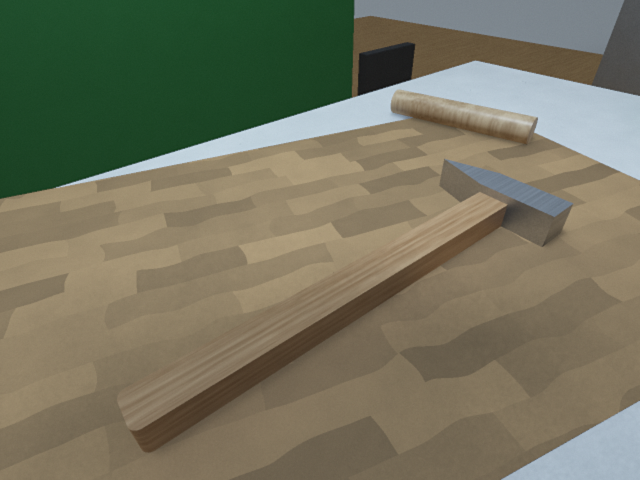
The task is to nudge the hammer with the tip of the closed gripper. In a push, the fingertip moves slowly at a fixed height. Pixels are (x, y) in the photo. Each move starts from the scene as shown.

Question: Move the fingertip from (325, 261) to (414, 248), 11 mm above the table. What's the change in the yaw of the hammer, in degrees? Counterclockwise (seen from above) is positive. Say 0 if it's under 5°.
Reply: 12

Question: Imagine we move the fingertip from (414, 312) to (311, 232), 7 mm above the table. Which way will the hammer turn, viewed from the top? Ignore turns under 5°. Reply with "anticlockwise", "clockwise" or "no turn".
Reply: clockwise

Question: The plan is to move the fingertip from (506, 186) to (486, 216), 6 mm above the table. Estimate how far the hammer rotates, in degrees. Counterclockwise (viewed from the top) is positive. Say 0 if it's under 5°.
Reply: 0

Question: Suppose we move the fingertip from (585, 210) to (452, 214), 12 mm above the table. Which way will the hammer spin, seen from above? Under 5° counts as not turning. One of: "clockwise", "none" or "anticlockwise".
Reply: clockwise

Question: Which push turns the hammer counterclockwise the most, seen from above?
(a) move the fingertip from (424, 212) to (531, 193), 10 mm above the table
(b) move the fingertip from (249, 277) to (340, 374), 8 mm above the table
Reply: (b)

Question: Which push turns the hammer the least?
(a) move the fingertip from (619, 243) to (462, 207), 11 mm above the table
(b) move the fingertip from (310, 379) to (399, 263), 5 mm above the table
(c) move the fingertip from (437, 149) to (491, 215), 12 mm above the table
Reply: (a)
